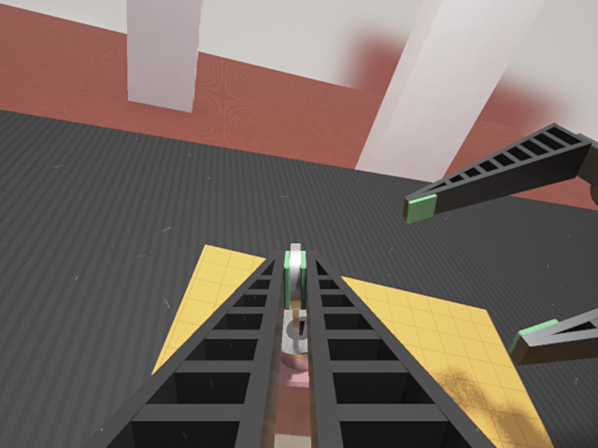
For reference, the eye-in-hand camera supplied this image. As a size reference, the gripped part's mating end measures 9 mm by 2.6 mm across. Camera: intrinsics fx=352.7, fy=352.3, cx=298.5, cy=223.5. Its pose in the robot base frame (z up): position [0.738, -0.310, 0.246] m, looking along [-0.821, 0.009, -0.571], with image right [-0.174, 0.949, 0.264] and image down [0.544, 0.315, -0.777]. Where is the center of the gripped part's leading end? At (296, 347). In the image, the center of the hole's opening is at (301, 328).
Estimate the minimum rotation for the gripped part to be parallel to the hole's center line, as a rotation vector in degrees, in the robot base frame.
[11, 0, 0]
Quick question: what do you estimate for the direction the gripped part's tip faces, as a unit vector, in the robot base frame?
[-0.01, 0.27, -0.96]
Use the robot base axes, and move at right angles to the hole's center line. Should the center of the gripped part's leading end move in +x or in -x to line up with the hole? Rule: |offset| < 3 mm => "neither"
-x
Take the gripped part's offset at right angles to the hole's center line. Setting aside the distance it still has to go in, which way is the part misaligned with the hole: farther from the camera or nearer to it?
Nearer
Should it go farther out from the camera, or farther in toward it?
Farther out from the camera, 12 mm.
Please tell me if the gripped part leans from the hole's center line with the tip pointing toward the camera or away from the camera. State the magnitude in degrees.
away, 5°
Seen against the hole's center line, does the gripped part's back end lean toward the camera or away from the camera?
toward
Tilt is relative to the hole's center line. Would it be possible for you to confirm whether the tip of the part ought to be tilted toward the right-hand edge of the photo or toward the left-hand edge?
It ought to be tilted toward the right-hand edge.
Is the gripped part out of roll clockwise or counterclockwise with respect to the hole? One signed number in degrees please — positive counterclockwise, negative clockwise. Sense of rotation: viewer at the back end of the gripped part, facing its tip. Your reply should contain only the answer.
10
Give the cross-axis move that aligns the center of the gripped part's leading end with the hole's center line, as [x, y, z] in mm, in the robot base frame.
[-12.8, -0.2, -0.1]
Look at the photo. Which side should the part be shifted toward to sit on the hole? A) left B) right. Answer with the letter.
B
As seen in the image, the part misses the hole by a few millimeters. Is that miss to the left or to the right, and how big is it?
To the left, 5 mm
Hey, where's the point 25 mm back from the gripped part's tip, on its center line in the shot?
(295, 309)
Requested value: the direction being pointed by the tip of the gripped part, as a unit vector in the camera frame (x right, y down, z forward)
[0.00, 0.83, 0.56]
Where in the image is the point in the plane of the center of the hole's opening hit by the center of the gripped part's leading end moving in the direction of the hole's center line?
(296, 349)
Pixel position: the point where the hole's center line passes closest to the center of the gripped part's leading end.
(300, 325)
